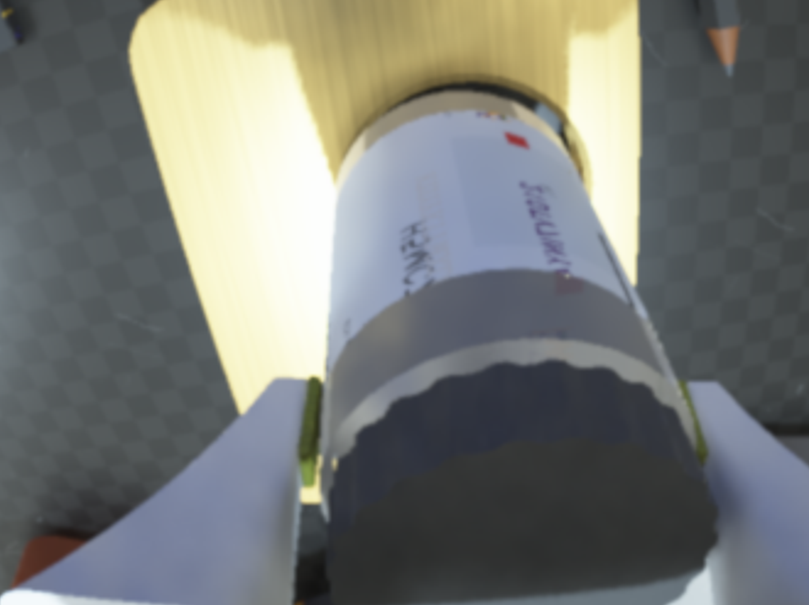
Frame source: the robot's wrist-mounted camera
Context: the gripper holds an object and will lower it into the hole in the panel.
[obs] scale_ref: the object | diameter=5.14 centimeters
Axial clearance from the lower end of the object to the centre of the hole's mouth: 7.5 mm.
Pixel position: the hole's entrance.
[467, 197]
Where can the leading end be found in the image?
[456, 201]
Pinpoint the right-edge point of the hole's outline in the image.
[584, 171]
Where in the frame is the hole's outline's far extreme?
[489, 294]
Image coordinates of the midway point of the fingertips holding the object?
[499, 396]
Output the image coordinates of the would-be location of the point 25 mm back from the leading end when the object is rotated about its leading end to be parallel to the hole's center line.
[468, 260]
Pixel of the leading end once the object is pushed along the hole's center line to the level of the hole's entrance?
[452, 186]
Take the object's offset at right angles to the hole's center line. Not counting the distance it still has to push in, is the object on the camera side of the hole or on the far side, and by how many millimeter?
On the camera side, 3 mm.
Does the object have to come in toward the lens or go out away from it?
out
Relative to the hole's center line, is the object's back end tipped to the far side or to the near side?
Far side
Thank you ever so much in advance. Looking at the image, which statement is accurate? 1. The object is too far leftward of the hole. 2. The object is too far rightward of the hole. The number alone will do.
1
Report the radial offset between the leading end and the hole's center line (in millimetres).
4
